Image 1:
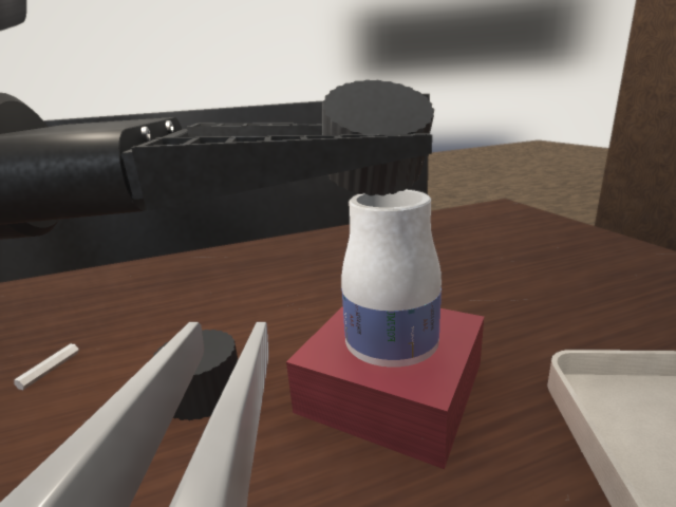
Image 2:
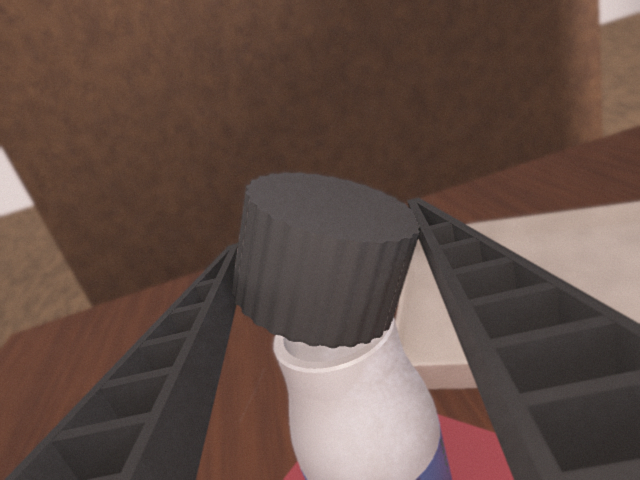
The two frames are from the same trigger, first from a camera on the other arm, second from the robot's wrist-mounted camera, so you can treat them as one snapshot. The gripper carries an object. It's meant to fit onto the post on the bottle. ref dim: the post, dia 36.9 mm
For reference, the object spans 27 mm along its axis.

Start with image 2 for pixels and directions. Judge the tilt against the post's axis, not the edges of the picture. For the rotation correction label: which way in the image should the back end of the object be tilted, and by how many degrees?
Left, 26.5°
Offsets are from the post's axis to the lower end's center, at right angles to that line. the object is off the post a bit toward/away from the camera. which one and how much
toward, 7.3 mm
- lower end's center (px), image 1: (371, 163)
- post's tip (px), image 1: (389, 198)
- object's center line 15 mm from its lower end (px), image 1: (375, 133)
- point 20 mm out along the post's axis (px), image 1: (388, 153)
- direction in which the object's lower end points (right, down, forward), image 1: [-0.04, 0.67, 0.75]
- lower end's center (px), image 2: (313, 296)
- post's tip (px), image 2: (332, 326)
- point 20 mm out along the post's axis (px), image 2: (313, 269)
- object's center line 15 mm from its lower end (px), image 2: (324, 246)
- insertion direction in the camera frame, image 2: [0.27, 0.87, 0.41]
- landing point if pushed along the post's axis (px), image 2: (329, 343)
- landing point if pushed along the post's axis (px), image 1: (372, 199)
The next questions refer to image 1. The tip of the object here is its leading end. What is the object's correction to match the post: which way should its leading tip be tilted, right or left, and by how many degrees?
Right, 7.3 degrees
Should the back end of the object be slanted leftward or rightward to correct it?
It should be slanted leftward.
